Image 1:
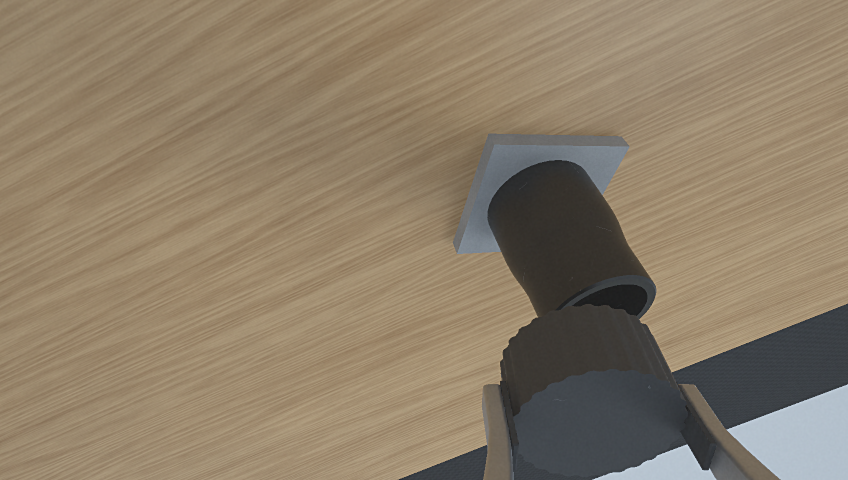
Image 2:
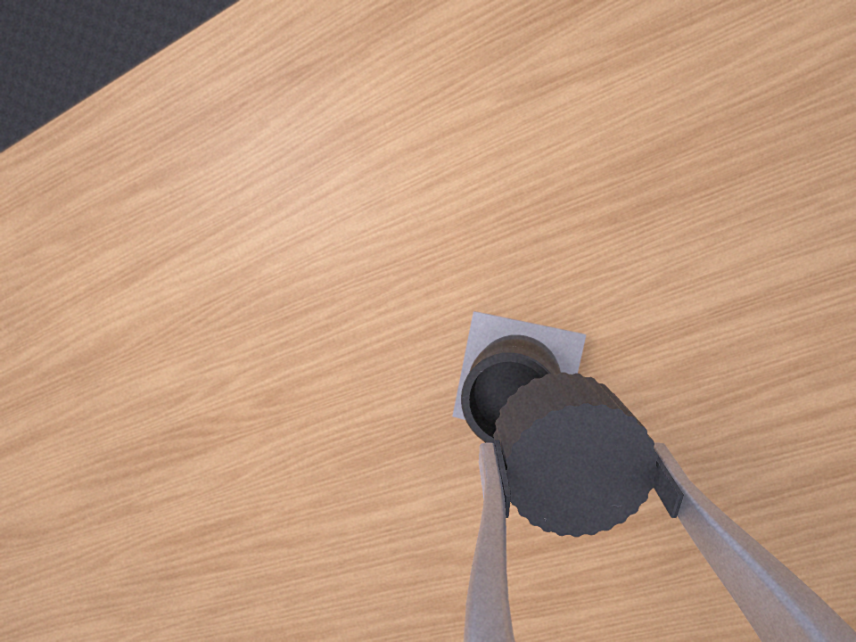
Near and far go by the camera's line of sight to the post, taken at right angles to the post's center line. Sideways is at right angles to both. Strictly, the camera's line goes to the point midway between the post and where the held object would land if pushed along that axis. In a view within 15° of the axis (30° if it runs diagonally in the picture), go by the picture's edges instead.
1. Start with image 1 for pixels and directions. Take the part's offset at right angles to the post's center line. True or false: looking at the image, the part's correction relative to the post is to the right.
True

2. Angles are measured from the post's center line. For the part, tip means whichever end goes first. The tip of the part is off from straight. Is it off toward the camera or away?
away

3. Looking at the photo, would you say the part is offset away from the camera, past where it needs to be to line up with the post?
No

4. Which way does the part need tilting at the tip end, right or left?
Left

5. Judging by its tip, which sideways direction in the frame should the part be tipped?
Left

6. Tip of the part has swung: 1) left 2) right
2
